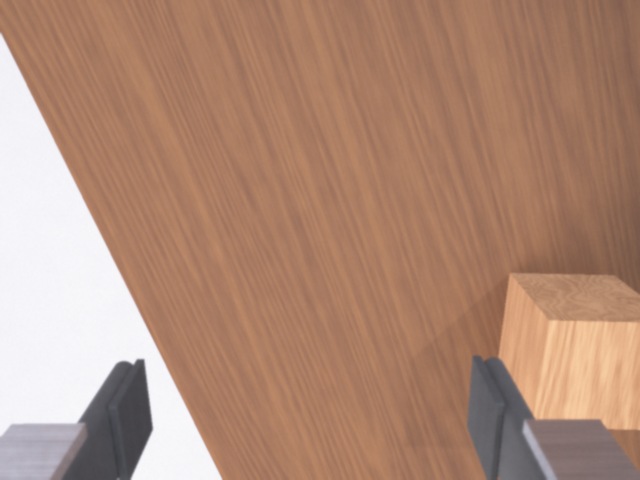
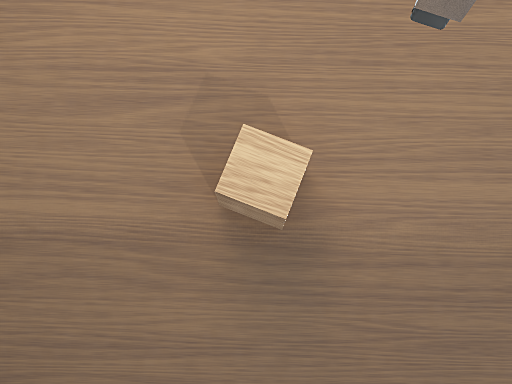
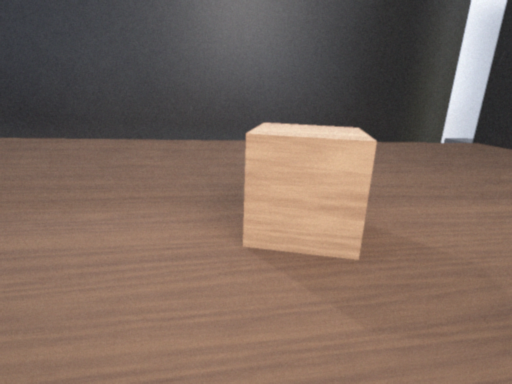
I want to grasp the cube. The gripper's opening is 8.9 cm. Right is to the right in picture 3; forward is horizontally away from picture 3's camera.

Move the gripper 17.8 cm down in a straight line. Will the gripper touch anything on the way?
No
